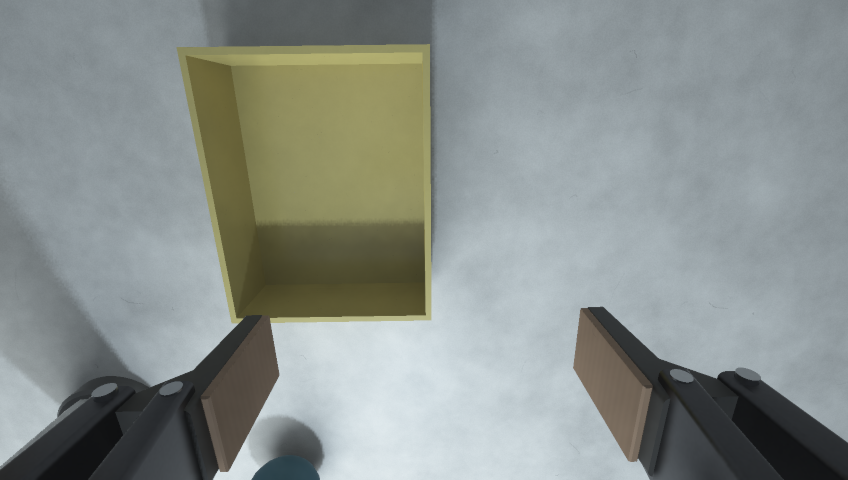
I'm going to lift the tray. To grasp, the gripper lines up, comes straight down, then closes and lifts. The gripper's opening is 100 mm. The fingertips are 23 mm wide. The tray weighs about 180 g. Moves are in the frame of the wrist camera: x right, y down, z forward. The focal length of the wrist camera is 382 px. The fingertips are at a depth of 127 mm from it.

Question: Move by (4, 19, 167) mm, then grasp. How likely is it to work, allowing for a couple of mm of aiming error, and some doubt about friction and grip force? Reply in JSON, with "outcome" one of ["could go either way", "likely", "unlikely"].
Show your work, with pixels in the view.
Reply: Open fingertips: (364, 310) and (494, 307)
Their height above the table: 27 mm
Way in: a finger hits the tray at (356, 317).
Answer: {"outcome": "unlikely"}
